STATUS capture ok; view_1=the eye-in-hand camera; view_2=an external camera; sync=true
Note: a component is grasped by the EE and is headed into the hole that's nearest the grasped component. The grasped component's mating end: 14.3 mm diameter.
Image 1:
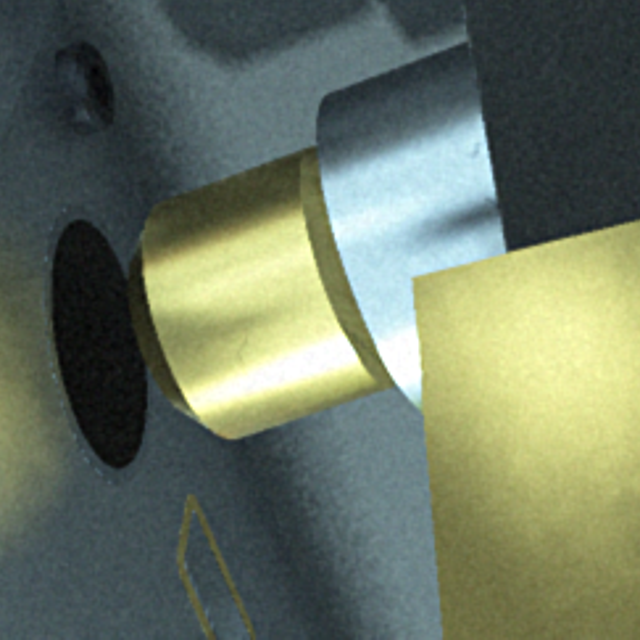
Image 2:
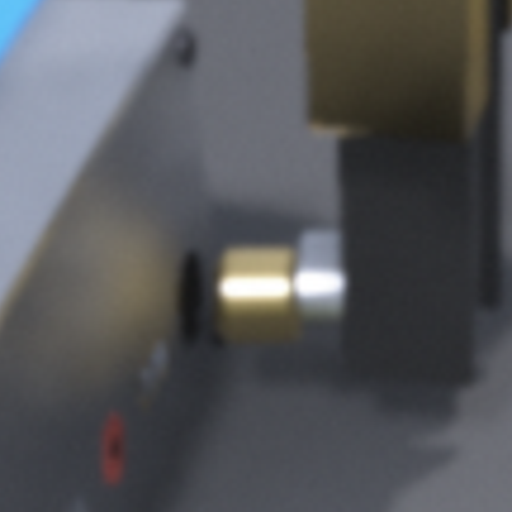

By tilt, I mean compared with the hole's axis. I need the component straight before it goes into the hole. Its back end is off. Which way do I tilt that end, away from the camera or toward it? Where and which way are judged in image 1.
Away from the camera.
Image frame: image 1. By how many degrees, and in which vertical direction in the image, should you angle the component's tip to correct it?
6.6° up
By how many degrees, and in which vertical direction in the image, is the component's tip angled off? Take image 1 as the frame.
6.6° down
